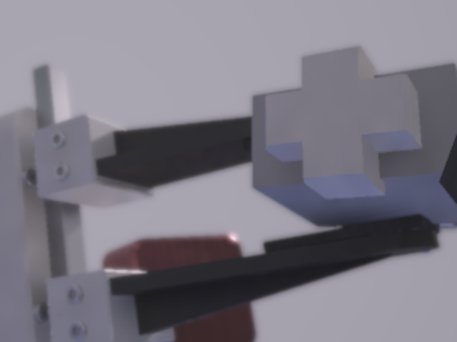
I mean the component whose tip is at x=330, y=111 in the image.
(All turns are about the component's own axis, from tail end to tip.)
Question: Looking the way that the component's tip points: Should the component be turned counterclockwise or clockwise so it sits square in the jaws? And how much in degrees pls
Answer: Clockwise, 8°
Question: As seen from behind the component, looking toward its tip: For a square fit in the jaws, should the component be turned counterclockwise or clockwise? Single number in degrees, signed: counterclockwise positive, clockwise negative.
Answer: -8
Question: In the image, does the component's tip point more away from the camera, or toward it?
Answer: Toward
